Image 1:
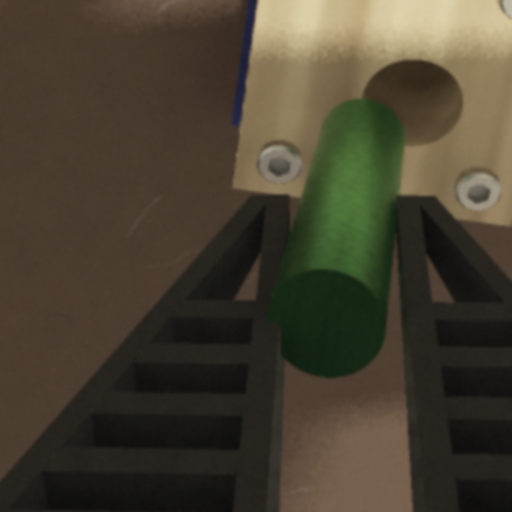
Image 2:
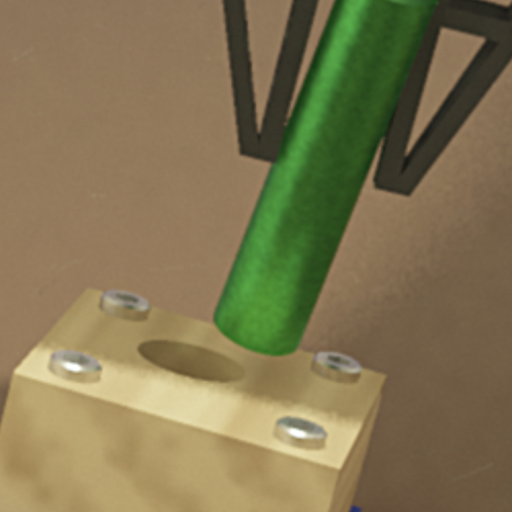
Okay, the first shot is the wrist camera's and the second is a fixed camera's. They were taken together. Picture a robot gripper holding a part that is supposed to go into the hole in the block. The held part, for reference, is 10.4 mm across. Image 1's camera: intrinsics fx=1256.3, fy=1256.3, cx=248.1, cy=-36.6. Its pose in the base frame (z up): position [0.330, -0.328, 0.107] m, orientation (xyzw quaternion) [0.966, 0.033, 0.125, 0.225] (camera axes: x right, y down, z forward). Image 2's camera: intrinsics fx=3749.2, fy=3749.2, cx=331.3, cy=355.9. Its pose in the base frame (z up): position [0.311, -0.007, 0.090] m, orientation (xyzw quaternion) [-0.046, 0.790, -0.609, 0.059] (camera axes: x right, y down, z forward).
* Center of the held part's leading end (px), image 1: [362, 139]
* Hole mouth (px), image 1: [412, 103]
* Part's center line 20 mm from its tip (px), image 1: [349, 205]
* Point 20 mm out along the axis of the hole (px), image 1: [422, 198]
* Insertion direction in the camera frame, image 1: [0.06, -0.42, 0.90]
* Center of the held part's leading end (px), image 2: [256, 329]
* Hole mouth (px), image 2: [191, 361]
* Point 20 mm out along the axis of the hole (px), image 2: [235, 194]
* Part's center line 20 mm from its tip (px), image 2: [314, 181]
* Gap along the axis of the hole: 5 mm
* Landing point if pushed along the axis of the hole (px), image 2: [246, 368]
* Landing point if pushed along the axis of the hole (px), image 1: [361, 118]

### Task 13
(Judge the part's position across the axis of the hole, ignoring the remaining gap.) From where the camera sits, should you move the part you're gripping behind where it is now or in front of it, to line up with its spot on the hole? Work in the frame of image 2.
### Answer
In front

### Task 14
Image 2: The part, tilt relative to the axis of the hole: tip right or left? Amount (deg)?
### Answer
6° left

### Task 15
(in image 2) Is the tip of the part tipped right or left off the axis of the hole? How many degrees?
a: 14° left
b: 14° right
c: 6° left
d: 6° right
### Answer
c

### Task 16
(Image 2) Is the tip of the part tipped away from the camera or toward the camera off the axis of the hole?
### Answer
Away

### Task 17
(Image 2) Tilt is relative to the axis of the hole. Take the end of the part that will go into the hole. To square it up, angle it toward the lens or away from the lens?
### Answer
Toward the lens

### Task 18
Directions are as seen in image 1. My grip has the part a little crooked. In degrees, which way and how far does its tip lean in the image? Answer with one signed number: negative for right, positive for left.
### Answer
-4°
